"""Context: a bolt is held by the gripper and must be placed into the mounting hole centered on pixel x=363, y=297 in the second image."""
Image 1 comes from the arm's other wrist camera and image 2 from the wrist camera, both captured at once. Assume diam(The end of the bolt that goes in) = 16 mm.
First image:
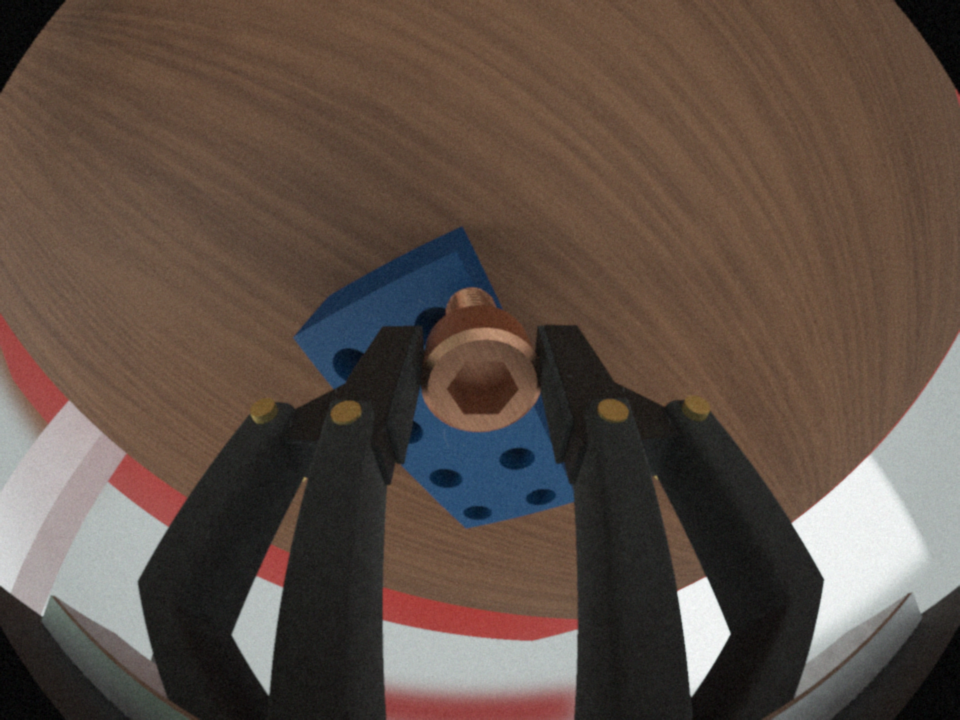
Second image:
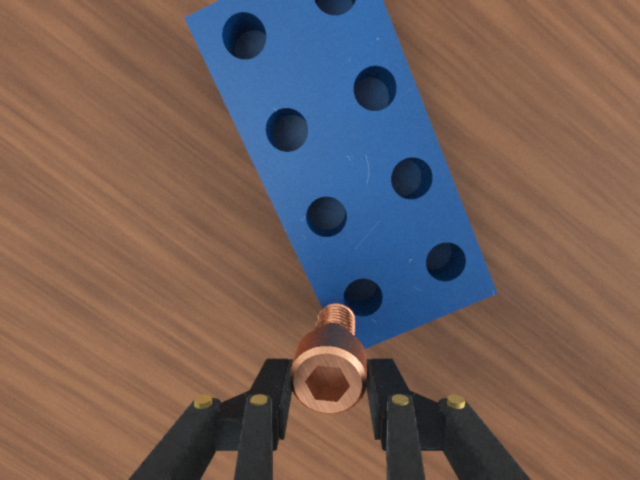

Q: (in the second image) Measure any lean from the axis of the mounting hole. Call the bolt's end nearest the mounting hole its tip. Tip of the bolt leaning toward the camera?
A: Yes
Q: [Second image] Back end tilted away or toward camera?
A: away
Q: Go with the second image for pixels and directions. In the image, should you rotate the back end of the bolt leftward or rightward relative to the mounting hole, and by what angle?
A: Rightward, 5°
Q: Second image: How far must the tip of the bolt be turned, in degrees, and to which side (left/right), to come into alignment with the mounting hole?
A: 5 degrees, left
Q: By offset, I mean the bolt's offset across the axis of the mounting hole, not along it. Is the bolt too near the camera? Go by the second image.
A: No
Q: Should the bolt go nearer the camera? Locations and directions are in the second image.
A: Yes
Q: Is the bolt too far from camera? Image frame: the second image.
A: Yes
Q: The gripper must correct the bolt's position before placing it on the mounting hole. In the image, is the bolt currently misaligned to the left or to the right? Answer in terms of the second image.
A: To the left
